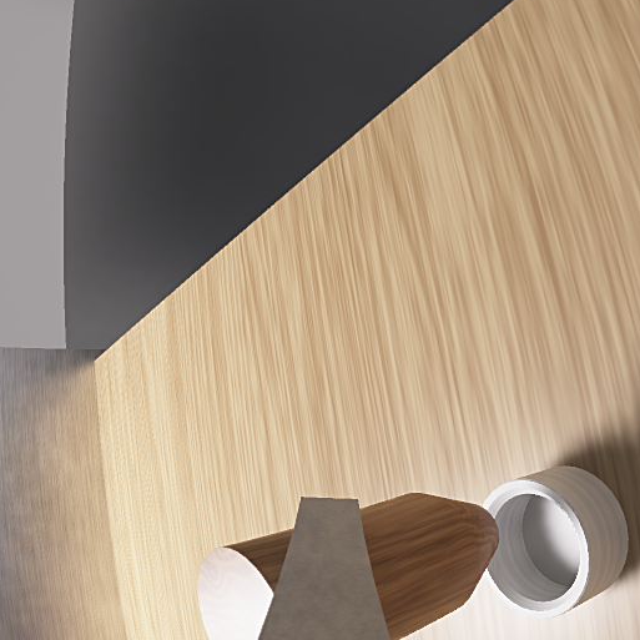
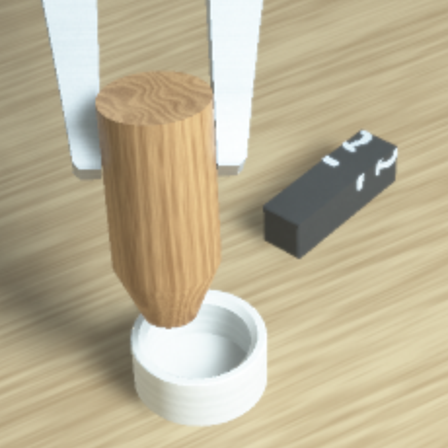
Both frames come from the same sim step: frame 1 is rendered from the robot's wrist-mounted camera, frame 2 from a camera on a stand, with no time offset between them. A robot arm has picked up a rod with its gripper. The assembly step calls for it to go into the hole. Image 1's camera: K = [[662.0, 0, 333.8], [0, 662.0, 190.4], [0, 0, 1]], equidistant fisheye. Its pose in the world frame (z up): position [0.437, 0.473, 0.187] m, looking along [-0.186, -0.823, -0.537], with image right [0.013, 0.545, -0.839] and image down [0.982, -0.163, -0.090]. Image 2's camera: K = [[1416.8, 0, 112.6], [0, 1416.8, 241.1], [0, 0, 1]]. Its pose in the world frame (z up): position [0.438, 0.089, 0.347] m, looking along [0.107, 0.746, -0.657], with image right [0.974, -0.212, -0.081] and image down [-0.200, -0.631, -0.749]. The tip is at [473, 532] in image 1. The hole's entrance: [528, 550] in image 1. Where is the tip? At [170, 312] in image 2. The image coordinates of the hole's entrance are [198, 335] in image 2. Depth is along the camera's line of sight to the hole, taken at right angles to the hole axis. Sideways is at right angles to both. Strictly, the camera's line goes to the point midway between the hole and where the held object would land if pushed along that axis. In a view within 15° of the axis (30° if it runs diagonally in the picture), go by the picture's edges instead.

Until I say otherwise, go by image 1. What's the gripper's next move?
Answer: Tilt the rod's tail end 5° toward the top of the picture and 7° away from the viewer, pivoting on its tip. Shift the rod 9.3 mm toward the bottom of the picture. Then guide it straight in.
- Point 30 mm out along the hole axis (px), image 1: [439, 584]
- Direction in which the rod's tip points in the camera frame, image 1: [0.75, 0.09, 0.65]
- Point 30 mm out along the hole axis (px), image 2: [193, 256]
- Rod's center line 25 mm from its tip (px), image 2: [164, 235]
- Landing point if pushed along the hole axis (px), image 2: [173, 351]
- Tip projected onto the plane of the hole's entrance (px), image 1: [516, 517]
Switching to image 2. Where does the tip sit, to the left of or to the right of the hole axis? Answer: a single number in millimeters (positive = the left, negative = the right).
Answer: 7.2
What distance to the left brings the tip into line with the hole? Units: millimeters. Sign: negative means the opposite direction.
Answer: -7.2
